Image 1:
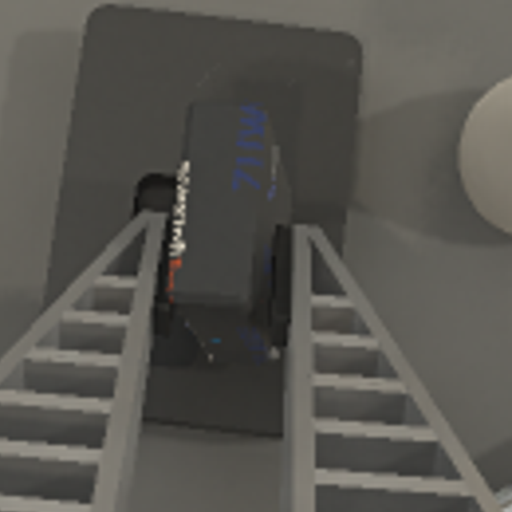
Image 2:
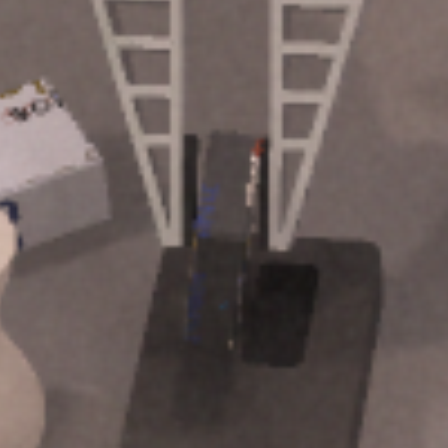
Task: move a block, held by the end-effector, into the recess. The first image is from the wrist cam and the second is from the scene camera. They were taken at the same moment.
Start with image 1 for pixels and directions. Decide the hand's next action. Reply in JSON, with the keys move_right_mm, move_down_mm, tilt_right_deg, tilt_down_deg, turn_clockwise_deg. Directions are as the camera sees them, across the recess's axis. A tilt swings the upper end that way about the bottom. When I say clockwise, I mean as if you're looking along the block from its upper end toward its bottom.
{"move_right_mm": -11.0, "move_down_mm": -1.4, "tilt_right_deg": 9, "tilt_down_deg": 6, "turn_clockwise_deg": 2}
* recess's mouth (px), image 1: [166, 269]
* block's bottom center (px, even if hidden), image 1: [251, 275]
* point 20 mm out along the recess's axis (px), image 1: [162, 238]
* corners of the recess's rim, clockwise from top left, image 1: [138, 171], [219, 181], [195, 370], [112, 360]
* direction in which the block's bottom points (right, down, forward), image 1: [0.15, 0.25, 0.95]
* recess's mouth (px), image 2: [280, 314]
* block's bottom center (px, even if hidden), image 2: [215, 296]
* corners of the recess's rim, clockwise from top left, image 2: [259, 261], [321, 264], [302, 368], [238, 364]
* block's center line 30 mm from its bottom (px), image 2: [229, 183]
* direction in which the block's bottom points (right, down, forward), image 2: [-0.21, 0.54, 0.81]
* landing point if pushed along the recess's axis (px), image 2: [217, 310]
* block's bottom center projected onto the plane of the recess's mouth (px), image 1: [250, 280]

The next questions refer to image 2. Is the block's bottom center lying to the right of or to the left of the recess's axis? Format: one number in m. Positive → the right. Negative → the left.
-0.011

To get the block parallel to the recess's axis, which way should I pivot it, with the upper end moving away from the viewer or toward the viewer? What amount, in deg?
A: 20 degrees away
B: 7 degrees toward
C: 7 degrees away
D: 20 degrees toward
C
